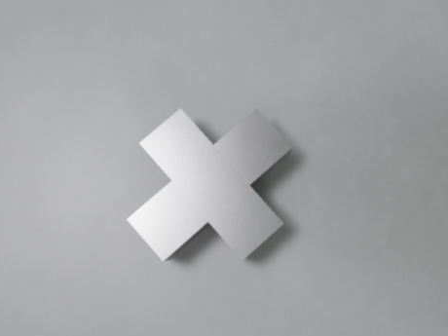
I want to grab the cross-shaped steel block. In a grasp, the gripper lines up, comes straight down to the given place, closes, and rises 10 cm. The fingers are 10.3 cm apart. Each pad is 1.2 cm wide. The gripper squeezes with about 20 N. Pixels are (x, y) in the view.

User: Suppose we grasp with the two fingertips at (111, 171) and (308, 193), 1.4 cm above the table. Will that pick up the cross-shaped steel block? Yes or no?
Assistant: Yes
